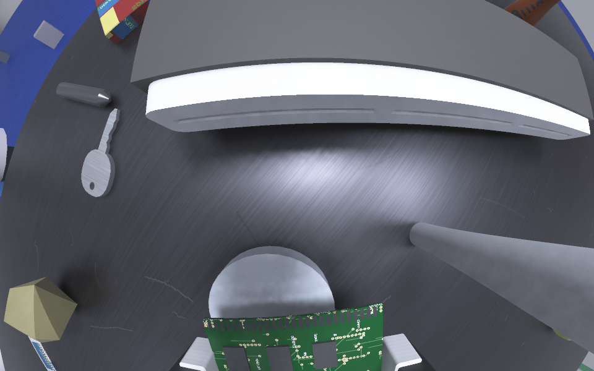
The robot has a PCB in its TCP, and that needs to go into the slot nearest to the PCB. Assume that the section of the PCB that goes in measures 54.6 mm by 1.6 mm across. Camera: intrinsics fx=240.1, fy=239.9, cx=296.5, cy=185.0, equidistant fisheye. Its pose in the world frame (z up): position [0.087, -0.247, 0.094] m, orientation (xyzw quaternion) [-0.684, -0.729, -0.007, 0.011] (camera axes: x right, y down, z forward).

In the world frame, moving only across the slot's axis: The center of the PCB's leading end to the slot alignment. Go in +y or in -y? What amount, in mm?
1.7 mm -y
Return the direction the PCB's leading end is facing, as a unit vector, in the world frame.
[-0.98, -0.18, -0.02]
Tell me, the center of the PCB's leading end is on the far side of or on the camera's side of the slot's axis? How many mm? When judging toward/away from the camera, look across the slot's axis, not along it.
0.8 mm to the far side
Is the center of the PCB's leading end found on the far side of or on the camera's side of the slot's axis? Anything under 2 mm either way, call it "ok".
ok
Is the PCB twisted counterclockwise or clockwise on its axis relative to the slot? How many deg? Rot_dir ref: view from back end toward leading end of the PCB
2 degrees counterclockwise
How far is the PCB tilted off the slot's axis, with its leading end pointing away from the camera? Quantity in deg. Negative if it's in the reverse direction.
1
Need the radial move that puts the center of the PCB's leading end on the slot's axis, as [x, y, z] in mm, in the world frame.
[0.2, -1.7, 0.9]
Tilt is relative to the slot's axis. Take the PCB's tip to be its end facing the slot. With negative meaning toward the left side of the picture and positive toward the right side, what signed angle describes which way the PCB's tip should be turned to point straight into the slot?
+4°
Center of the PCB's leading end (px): (290, 316)
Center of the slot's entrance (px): (273, 112)
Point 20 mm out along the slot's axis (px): (276, 187)
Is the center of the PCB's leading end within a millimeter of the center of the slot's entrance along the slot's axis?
No
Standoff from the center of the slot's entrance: 57.6 mm
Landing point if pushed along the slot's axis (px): (280, 112)
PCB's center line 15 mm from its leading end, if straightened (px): (293, 354)
